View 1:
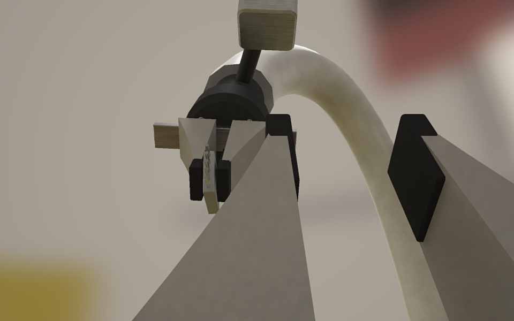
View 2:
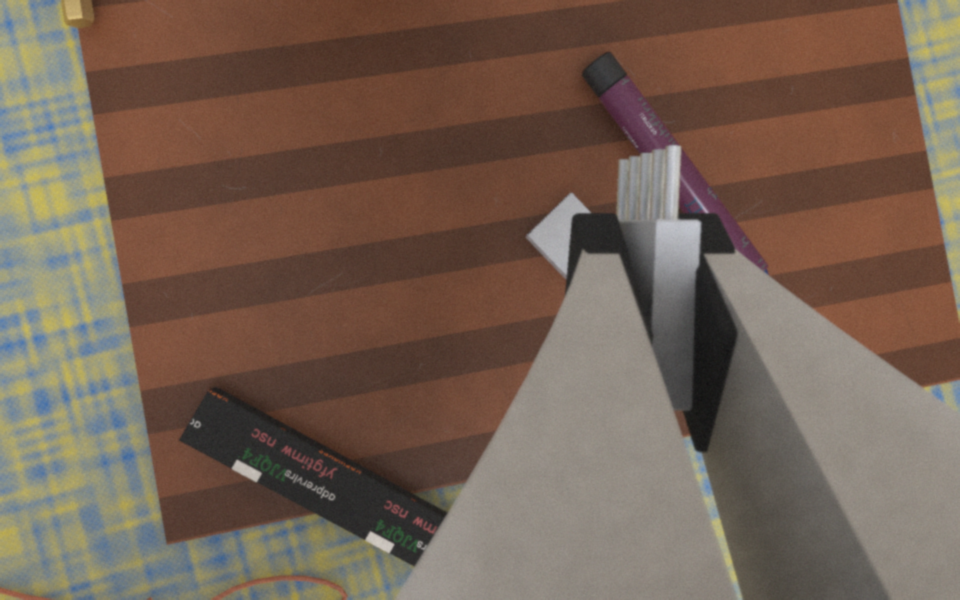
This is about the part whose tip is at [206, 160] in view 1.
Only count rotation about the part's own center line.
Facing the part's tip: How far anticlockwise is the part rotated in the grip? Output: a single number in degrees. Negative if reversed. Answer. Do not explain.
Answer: 7

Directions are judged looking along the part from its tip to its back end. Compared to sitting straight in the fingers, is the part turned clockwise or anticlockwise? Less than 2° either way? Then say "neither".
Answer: Anticlockwise

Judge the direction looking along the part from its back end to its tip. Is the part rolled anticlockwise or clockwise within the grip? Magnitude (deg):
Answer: 7° clockwise

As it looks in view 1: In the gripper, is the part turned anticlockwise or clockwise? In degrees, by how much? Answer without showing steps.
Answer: 7° anticlockwise
